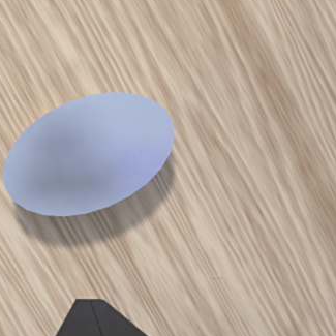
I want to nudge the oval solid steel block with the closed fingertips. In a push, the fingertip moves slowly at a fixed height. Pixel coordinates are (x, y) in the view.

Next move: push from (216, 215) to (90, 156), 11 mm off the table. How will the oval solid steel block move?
It slides along with almost no turn.
